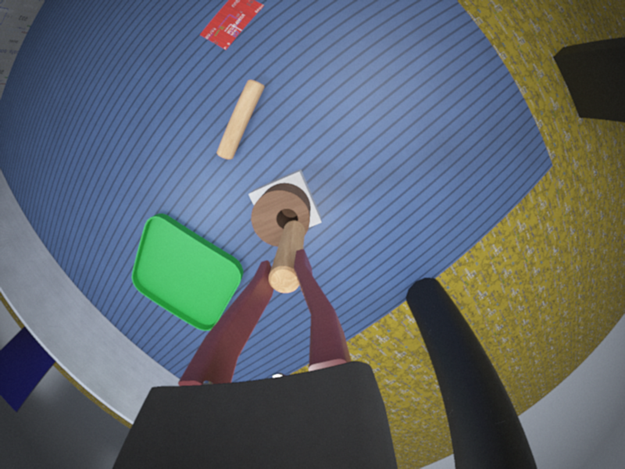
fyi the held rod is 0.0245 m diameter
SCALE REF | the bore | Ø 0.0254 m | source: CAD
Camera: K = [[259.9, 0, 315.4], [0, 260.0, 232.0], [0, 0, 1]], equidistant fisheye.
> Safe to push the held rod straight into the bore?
Not yet. Shift the held rod 11.4 mm to the left and 10.5 mm nearer to the camera. Then push it straight in.
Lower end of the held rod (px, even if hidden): [294, 230]
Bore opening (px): [287, 219]
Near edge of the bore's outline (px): [289, 209]
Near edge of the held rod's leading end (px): [296, 222]
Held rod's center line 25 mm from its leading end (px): [292, 238]
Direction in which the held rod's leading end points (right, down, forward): [0.00, -0.36, 0.93]
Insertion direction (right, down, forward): [0.00, -0.36, 0.93]
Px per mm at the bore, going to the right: 0.9
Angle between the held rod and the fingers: 0.3 degrees
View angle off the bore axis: 19.1 degrees
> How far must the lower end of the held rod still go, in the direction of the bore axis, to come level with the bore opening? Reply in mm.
Can't tell exactly from this far: about 0 to 14 mm. A closer look would help.
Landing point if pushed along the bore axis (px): [294, 230]
